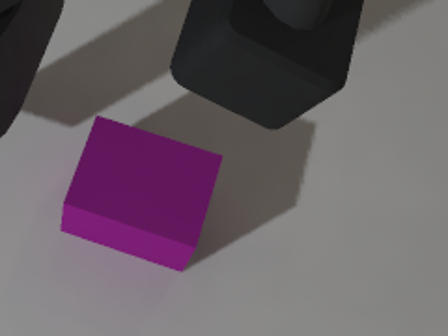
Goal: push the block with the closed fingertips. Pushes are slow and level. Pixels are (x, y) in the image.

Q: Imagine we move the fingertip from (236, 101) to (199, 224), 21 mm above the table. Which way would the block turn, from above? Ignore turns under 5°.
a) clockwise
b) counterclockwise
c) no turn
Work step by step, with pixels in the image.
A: In the image, it goes mostly down.
The center of mass is at (139, 194). Projected to the push's height, it's at (142, 185).
The push's line passes right of the center of mass.
Pushing down, right of the center of mass, turns it clockwise.
Answer: a
